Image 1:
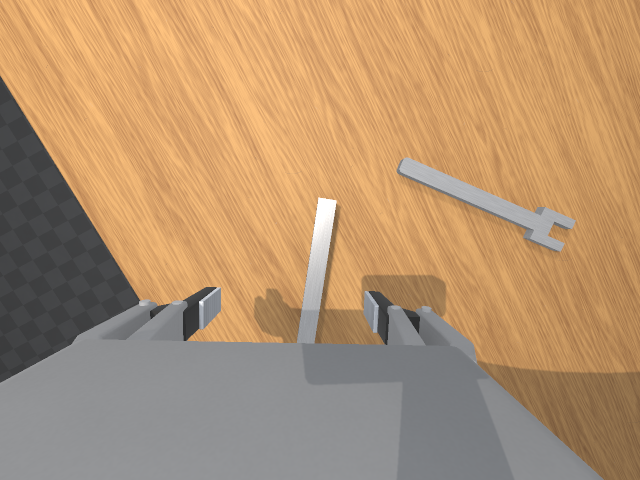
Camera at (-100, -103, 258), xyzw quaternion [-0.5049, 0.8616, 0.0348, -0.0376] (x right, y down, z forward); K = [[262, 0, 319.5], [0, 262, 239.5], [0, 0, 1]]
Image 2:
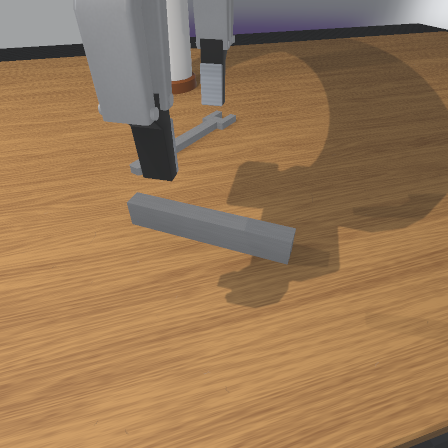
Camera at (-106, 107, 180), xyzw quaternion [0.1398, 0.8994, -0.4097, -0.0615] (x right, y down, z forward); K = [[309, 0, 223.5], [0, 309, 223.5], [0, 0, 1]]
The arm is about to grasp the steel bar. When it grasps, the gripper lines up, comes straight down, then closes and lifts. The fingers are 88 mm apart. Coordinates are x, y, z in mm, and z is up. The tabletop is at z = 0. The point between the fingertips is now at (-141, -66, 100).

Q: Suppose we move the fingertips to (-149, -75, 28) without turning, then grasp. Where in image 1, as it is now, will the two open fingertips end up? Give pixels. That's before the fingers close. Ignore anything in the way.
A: (262, 275) and (360, 278)

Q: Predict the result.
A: The fingers miss it, and close on air.
